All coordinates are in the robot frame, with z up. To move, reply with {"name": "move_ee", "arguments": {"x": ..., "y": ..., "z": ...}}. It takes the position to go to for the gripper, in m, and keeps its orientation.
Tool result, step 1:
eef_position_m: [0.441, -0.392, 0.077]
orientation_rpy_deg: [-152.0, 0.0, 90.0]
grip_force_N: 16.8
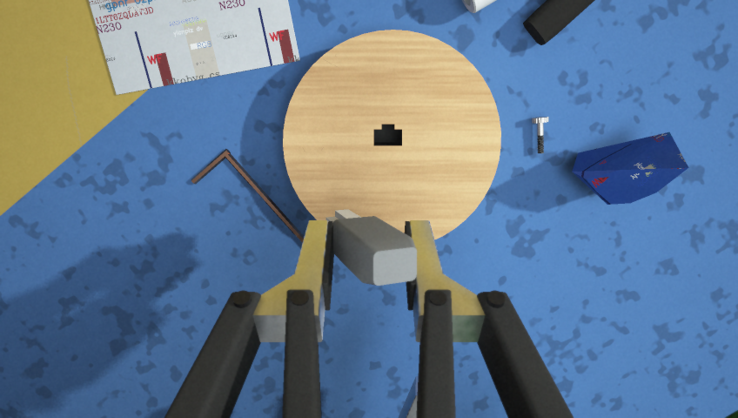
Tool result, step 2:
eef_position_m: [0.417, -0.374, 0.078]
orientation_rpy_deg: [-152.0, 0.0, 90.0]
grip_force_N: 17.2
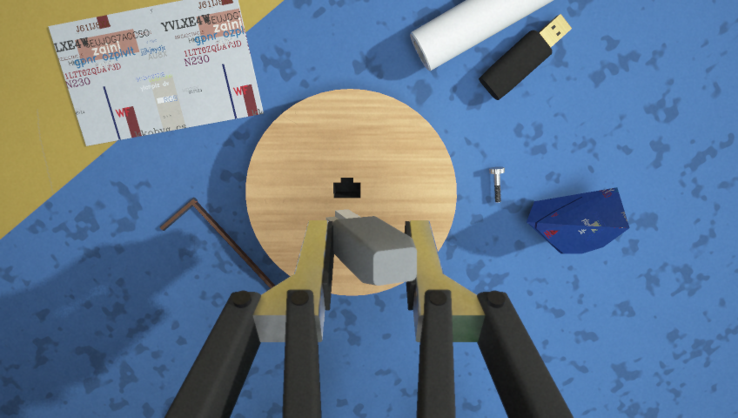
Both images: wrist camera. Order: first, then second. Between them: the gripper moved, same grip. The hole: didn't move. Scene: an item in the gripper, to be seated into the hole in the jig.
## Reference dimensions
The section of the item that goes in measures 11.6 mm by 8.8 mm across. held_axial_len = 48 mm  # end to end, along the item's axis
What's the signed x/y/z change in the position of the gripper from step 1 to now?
[-0.024, 0.018, 0.001]
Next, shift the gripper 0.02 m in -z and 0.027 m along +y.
{"name": "move_ee", "arguments": {"x": 0.417, "y": -0.347, "z": 0.058}}
